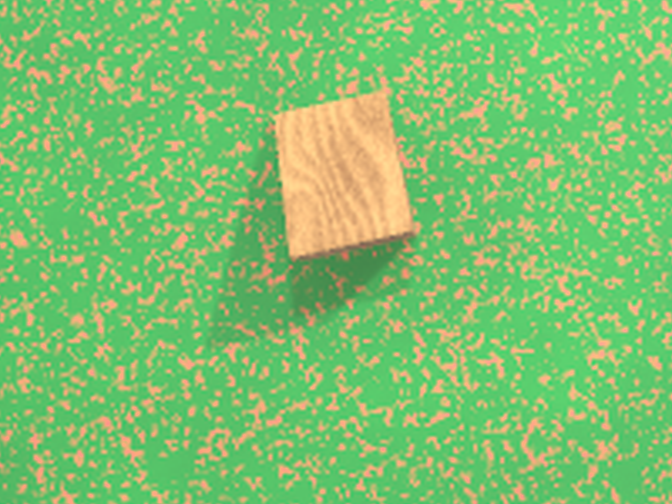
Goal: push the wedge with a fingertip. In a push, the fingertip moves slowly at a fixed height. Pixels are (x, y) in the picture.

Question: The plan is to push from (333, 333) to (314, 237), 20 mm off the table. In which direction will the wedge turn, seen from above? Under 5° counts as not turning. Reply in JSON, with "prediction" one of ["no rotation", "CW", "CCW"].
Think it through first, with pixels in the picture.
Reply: In the picture, it goes mostly up.
The center of mass is at (346, 191). Projected to the push's height, it's at (341, 187).
The push's line passes left of the center of mass.
Pushing up, left of the center of mass, turns it clockwise.
Answer: {"prediction": "CW"}
